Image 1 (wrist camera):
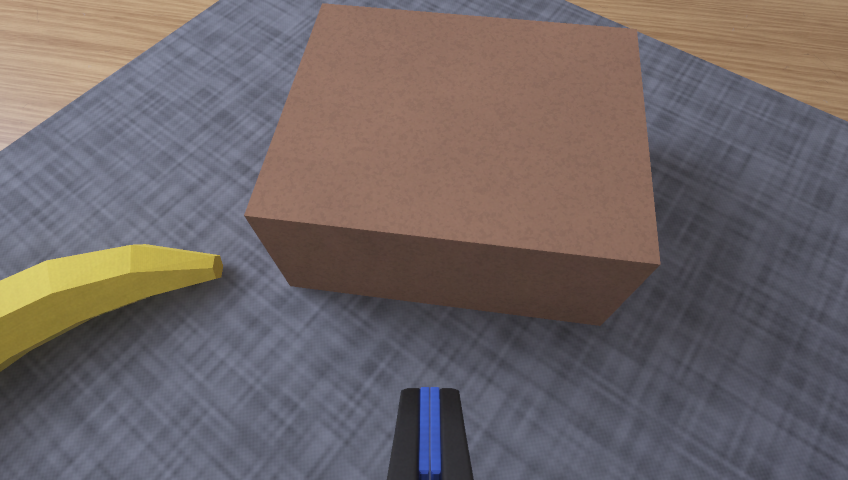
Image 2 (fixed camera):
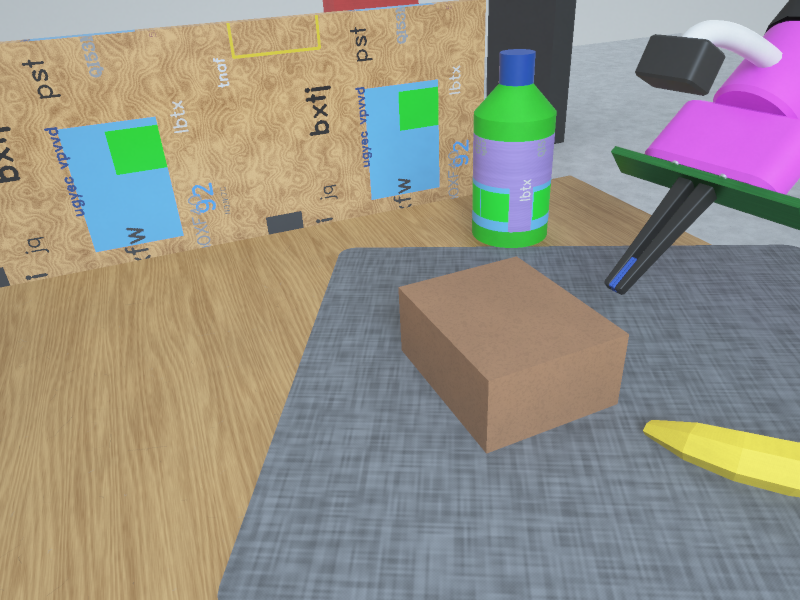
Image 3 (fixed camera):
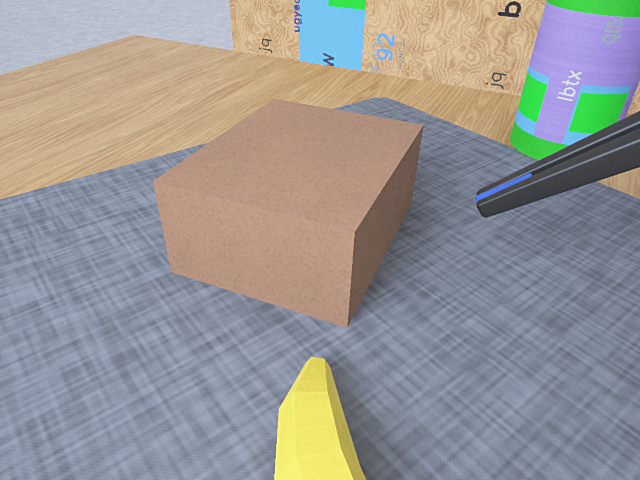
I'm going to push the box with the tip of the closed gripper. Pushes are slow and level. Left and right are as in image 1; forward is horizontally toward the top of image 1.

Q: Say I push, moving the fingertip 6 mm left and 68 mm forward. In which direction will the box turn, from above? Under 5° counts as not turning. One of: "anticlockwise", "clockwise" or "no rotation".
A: clockwise
